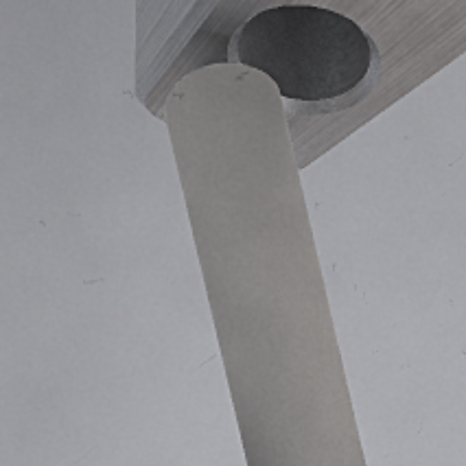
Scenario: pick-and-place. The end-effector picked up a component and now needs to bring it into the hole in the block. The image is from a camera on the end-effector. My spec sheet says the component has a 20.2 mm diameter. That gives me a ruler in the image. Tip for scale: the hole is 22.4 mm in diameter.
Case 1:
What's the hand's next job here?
Tilt the component's back end 14 degrees to the left, pivoting on its tip. Move the component 1.39 cm to the right and 0.44 cm nearer to the camera. Then push it straight in.
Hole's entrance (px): (304, 66)
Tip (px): (222, 101)
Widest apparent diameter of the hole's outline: 134 px
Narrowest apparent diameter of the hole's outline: 94 px
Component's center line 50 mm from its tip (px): (288, 385)
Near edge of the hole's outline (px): (309, 14)
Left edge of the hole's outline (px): (237, 59)
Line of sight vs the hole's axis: 55 degrees
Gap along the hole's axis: 0.44 cm
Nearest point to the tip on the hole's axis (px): (304, 93)
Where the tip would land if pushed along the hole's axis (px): (222, 75)
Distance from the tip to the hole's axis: 1.46 cm
